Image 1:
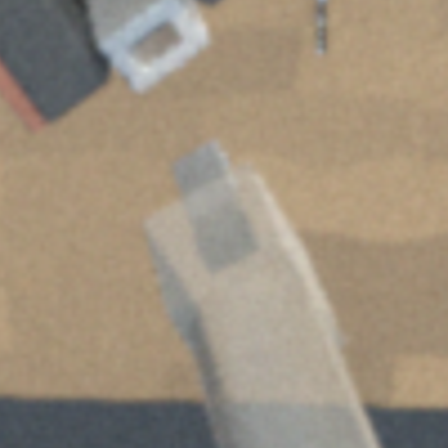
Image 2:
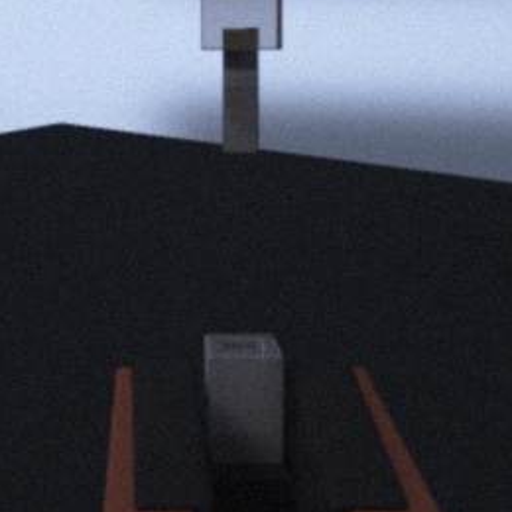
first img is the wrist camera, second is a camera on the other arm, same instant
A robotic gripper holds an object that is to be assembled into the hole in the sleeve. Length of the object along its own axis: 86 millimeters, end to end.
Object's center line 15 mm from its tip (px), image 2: [240, 46]
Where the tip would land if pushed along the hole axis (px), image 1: [163, 55]
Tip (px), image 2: [240, 151]

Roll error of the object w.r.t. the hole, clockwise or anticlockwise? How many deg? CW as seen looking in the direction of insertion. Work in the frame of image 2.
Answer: Clockwise, 6°
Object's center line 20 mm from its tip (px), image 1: [234, 264]
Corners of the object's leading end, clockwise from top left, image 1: [169, 164], [215, 138], [227, 158], [182, 184]
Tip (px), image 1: [198, 161]
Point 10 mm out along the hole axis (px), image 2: [242, 276]
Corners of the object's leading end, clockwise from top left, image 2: [222, 149], [257, 149], [258, 152], [222, 152]
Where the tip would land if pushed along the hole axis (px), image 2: [240, 339]
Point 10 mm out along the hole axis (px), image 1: [166, 79]
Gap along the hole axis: 27.9 mm

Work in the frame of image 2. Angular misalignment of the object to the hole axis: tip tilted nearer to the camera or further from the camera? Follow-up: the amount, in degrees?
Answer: Nearer, 2°

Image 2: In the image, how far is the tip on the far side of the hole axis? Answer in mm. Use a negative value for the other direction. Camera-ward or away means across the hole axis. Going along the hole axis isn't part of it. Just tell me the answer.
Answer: +1.6
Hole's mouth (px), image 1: [155, 45]
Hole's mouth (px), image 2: [242, 344]

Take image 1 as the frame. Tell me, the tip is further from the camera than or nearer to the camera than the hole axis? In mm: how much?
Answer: Further, 1.5 mm

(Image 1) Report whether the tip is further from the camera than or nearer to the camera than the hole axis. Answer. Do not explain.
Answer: Further

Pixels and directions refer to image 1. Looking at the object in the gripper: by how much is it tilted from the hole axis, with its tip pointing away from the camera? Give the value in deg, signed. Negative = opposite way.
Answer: -2

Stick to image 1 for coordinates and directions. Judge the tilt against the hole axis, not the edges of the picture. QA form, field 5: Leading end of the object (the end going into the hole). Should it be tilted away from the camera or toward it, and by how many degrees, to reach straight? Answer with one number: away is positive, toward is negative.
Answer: 2°

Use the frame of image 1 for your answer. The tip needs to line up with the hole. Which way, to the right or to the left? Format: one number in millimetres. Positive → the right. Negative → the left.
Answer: -0.5

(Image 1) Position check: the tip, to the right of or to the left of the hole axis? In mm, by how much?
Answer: Right, 0.5 mm
